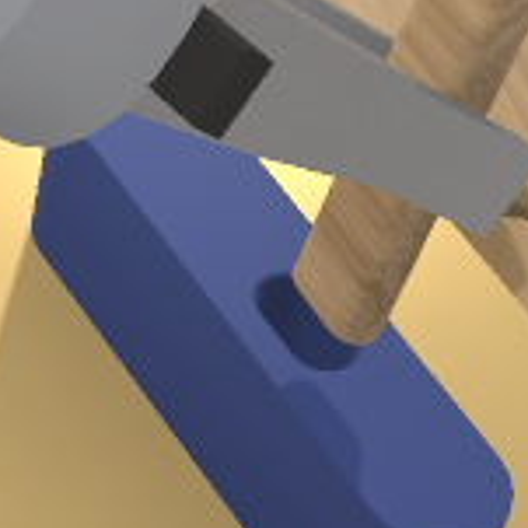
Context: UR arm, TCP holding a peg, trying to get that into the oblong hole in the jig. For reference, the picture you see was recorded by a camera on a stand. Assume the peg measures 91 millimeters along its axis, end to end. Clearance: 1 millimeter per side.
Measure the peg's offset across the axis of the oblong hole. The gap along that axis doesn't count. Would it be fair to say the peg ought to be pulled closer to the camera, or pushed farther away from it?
pushed

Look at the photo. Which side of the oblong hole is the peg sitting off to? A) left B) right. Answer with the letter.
B

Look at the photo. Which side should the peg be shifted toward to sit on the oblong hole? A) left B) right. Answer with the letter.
A

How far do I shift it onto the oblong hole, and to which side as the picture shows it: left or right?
3.2 mm to the left

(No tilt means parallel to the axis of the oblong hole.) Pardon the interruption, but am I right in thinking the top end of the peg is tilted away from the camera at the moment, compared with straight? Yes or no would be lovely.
Yes

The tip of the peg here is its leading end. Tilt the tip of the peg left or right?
Right
